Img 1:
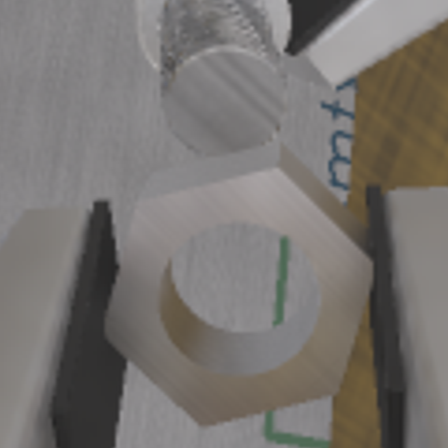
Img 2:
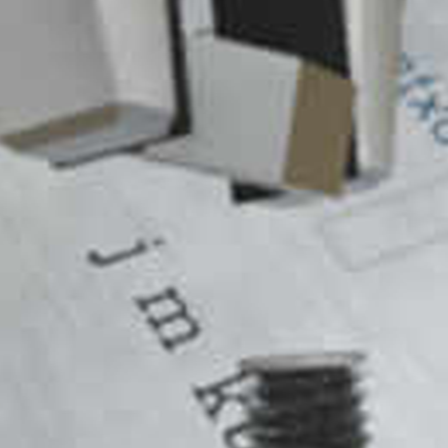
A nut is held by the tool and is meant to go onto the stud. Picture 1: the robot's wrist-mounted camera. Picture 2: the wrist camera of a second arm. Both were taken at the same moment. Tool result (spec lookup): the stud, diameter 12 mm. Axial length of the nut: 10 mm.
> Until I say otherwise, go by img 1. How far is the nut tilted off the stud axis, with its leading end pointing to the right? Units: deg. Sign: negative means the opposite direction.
5
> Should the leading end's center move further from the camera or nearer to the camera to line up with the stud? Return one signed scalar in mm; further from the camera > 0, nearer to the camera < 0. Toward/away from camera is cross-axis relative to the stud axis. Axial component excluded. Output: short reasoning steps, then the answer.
Img 1: leading end at (245, 262), stud at (226, 104)
Img 2: leading end at (216, 175), stud at (302, 355)
Let g be the gap along the axis, d the offset away from img 1's camera, and s the offset to the right in img 1
s ≈ -0.4 mm
In img 1 it looks 13.6 mm out along the axis: 0.4 g + 0.92 d = 13.6
In img 2 it looks 16.2 mm out along the axis: 1.0 g + 0.02 d - 0.03 s = 16.2
Solving: g = 16.0 mm, d = 7.8 mm
Answer: -7.8
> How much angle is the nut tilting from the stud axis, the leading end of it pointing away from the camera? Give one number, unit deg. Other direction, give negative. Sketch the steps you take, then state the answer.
If it were straight, the nut would be seen about 30° from end-on
It's seen about 17° from end-on
Its rear end leans 30 - 17 = 13° nearer to the camera, so its leading end points further from the camera
Answer: 13
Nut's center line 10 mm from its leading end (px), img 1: (239, 299)
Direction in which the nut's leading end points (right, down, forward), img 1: [-0.10, -0.21, 0.97]
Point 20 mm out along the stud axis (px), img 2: (280, 118)
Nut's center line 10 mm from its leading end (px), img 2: (232, 57)
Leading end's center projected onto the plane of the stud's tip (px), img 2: (234, 357)
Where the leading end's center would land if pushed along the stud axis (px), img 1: (233, 179)
